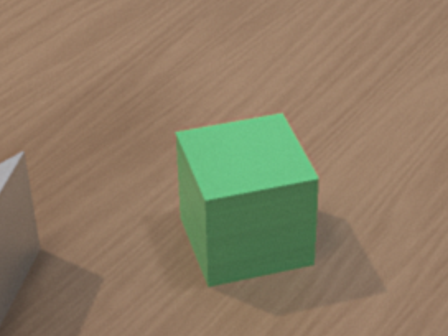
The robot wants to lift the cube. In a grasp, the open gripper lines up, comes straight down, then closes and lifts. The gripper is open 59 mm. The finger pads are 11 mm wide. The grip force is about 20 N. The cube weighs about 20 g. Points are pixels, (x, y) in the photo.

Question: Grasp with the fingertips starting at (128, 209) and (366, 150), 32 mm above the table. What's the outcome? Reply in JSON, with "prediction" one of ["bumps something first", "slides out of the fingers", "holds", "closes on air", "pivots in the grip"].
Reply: {"prediction": "closes on air"}
